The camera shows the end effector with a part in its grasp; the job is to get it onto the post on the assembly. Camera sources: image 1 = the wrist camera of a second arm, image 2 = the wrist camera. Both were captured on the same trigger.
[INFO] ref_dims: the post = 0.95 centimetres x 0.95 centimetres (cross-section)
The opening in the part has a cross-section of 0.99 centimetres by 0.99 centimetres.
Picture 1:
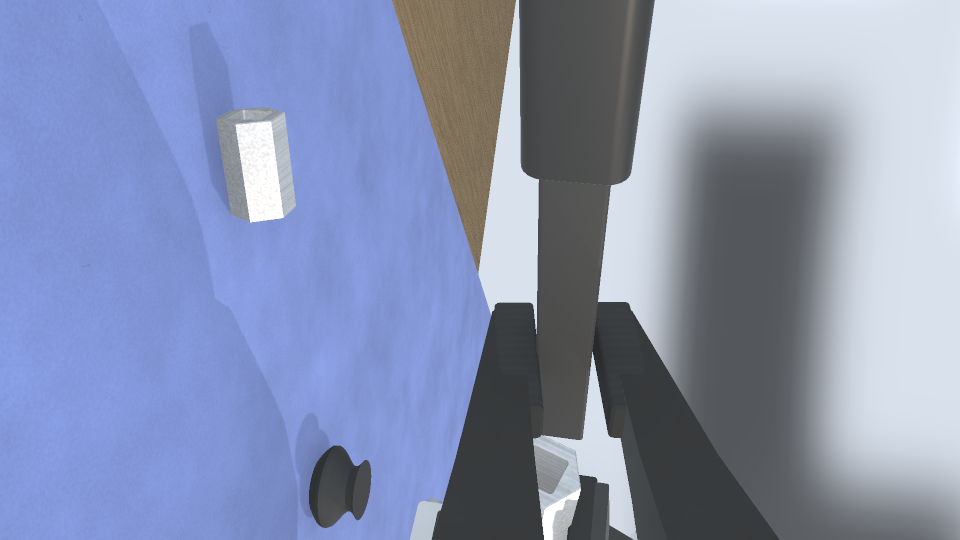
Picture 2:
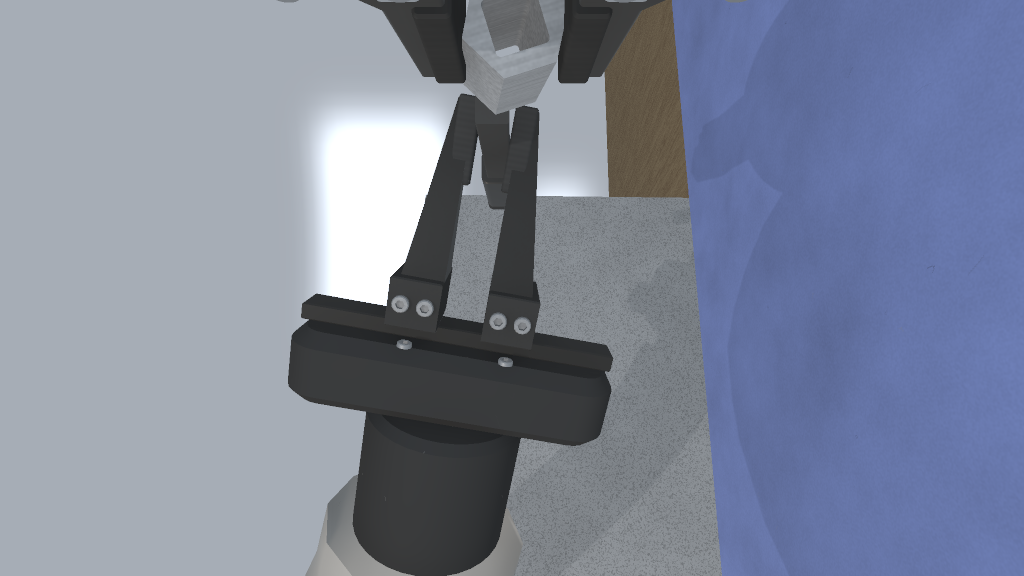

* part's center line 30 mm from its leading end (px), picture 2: [515, 21]
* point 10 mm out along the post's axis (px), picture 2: [490, 93]
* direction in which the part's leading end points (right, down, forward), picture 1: [0.05, -0.72, -0.69]
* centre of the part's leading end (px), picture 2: [504, 72]
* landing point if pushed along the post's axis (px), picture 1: [542, 415]

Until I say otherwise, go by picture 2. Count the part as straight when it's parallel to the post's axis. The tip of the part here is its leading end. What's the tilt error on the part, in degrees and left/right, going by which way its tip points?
4.2° left

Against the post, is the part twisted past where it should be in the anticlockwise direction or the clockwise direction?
anticlockwise

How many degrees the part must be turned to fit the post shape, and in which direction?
18.4° clockwise
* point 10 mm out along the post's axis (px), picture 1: [559, 440]
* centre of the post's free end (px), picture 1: [561, 416]

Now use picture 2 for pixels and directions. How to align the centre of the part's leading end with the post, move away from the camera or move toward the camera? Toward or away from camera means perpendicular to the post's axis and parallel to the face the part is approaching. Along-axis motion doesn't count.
away

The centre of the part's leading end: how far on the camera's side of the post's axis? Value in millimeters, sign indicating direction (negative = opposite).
0.6
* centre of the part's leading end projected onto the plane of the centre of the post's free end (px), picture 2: [505, 108]
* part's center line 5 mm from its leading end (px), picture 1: [538, 480]

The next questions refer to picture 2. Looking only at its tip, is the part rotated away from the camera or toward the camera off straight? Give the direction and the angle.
Away from the camera, 7.2°
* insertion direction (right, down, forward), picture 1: [-0.05, -0.65, -0.76]
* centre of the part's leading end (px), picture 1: [541, 468]
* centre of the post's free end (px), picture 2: [492, 106]
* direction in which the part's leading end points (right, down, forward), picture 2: [-0.08, -0.12, 0.99]

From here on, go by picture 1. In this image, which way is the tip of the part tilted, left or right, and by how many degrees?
Right, 5.2 degrees

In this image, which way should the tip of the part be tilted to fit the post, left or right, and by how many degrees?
Left, 5.2 degrees
